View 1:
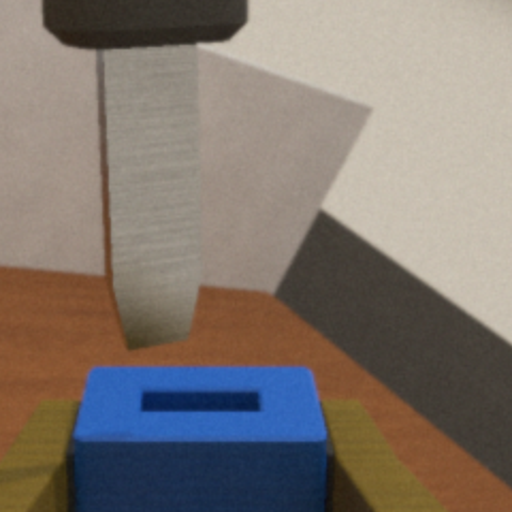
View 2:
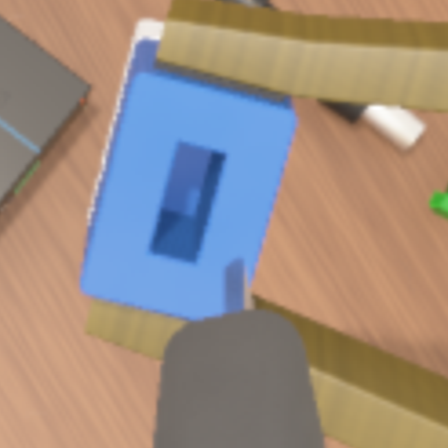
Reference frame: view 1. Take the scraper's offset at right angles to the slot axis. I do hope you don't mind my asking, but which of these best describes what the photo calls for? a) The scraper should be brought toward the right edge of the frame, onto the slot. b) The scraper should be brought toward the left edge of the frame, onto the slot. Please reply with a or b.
a
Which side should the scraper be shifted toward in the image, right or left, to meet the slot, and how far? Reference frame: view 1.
Right, 5.1 mm
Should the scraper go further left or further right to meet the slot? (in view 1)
right
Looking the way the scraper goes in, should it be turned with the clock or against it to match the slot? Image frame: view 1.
With it
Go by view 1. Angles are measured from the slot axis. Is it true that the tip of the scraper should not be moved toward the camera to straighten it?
Yes
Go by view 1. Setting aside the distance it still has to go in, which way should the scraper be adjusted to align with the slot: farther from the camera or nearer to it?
Farther
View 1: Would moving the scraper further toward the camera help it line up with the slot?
No
